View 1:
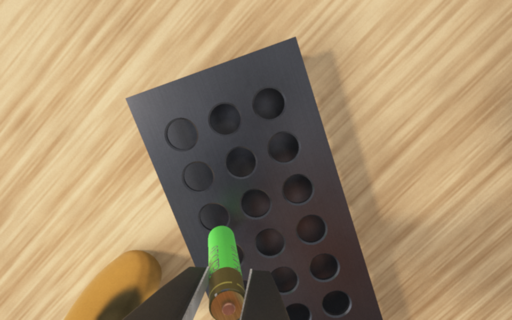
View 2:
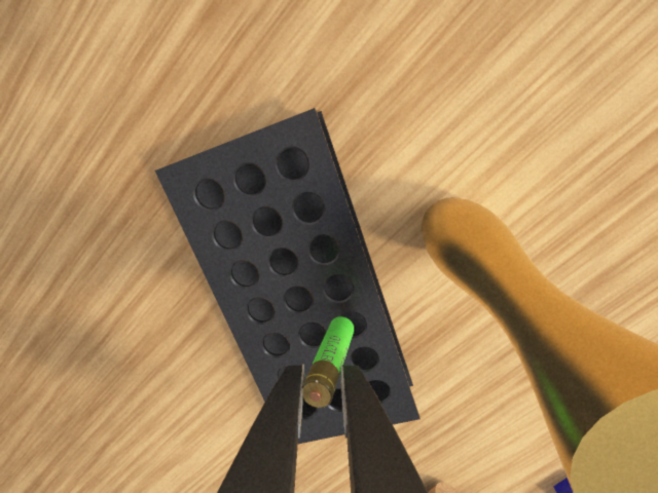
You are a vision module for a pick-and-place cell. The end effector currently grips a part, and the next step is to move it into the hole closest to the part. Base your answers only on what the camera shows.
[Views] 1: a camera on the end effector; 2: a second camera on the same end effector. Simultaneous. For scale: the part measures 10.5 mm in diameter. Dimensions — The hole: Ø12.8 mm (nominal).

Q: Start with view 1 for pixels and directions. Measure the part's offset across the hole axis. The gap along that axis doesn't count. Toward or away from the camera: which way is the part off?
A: Away from the camera
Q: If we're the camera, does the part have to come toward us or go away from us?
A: toward us
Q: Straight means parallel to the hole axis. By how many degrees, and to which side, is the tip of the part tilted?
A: 8° to the left
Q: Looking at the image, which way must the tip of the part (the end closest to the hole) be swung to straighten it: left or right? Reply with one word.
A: right
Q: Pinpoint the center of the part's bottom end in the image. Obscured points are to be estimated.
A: (221, 237)
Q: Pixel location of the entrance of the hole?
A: (214, 218)
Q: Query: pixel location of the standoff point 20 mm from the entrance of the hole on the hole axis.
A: (207, 237)
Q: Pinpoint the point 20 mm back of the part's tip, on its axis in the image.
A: (223, 262)
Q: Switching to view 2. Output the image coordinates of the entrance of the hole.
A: (351, 325)
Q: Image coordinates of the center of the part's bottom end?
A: (342, 327)
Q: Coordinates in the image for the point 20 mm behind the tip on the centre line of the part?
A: (332, 353)
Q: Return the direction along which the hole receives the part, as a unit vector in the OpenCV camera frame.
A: [0.10, -0.31, 0.95]
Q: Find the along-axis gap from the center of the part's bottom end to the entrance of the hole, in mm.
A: 10.0
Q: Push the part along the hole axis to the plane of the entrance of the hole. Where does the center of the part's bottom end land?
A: (343, 316)
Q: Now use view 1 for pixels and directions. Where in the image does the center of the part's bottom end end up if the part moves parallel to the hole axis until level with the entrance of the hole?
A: (223, 227)
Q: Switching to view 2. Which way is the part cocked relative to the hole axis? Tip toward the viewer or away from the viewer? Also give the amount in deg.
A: 0°
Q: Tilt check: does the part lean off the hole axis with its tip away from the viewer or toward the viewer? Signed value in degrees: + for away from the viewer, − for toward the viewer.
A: 0
